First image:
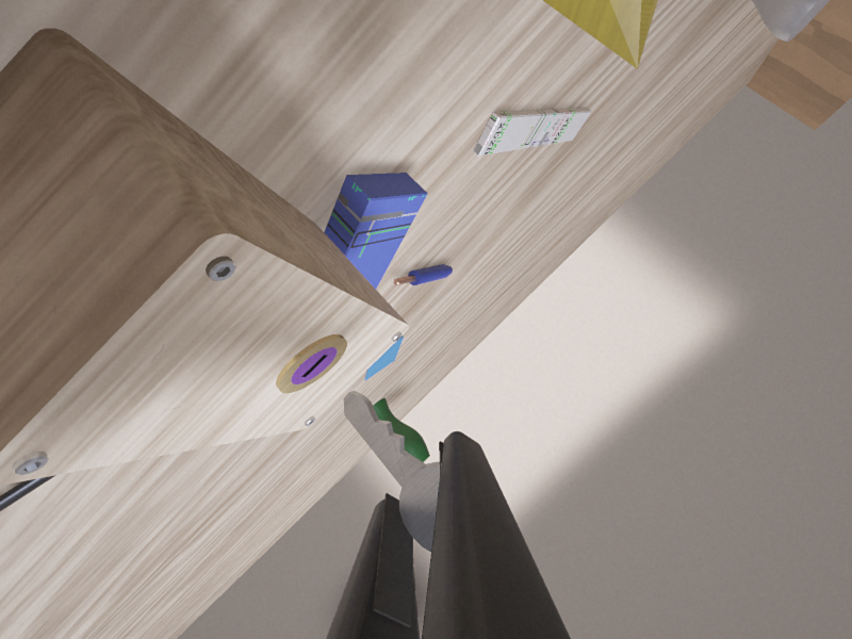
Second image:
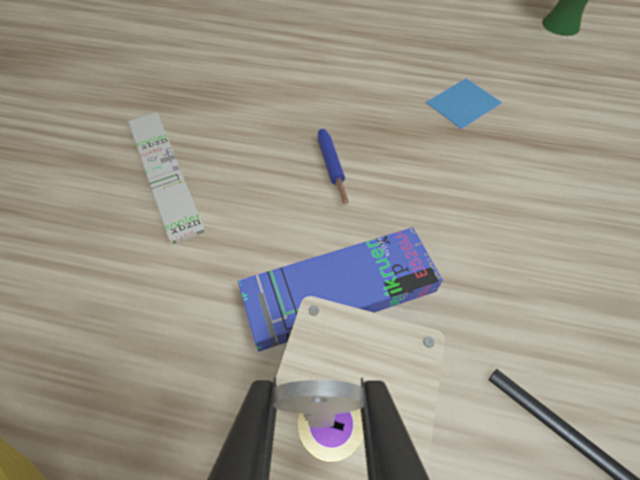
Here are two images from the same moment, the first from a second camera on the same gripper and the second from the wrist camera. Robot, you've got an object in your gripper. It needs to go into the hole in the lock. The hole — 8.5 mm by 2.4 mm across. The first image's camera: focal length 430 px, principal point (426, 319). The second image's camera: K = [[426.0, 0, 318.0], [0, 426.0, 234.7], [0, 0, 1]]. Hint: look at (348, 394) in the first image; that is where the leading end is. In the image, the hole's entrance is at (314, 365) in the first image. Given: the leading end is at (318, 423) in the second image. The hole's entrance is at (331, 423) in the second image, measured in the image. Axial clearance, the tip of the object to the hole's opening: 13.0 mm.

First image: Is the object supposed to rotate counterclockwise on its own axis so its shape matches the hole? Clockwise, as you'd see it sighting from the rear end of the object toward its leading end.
No

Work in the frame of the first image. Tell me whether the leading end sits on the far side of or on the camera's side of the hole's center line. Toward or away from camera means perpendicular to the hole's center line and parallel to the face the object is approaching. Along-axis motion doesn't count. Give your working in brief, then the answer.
Leading end at (348, 394), hole at (314, 365)
Gap along the axis ≈ 13.0 mm
Pushed straight in, it lands at (318, 356)
Its miss has a component of 5.4 px towards the camera
Scale that way ≈ 1.37 px/mm
Offset = 5.4 / 1.37 = 3.9 mm
Final answer: Camera's side

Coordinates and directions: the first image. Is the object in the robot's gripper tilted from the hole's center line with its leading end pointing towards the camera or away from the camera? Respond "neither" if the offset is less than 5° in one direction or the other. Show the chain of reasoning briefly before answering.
If it were straight, the object would be seen about 75° from end-on
It's seen about 75° from end-on
Its rear end leans 75 - 75 = 0°
Final answer: neither
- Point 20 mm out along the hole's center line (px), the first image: (361, 424)
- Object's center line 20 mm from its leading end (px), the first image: (400, 458)
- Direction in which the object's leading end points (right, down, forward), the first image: [-0.66, -0.70, 0.27]
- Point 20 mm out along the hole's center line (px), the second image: (333, 411)
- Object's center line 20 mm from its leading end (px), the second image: (318, 410)
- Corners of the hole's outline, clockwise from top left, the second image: (319, 415), (345, 423), (343, 431), (317, 423)
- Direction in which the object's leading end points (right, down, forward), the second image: [0.00, 0.54, 0.84]
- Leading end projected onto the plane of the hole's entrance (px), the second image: (318, 430)

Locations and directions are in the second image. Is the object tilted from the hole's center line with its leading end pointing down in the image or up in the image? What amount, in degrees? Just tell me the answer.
0°

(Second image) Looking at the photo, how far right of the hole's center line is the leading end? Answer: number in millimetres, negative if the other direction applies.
-4.0

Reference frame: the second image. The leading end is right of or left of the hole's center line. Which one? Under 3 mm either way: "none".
Left
